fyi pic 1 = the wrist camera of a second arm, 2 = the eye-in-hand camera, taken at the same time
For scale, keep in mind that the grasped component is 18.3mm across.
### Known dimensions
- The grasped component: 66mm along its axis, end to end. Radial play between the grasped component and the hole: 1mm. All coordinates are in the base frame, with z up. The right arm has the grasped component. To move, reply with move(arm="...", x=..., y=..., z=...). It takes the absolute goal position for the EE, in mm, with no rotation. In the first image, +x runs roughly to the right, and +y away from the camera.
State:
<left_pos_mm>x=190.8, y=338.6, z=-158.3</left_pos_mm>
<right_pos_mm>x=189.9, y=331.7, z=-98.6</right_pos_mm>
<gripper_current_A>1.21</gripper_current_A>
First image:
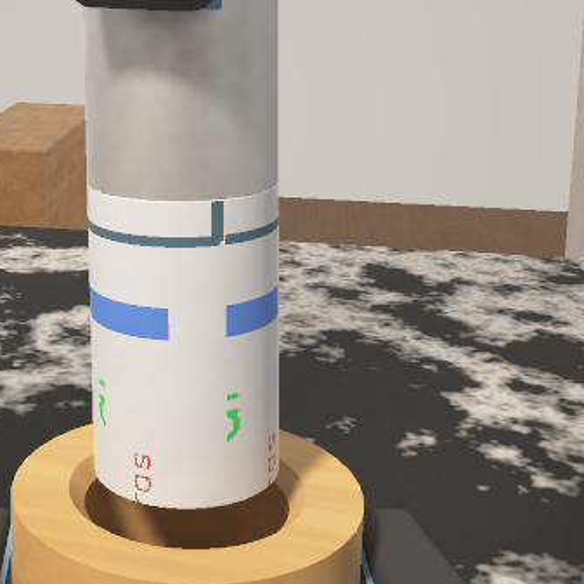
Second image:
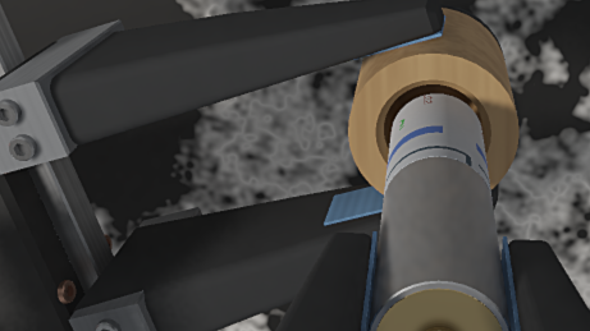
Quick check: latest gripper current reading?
1.21 A
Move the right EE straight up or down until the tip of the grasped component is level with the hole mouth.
move(arm="right", x=189.9, y=331.7, z=-100.2)
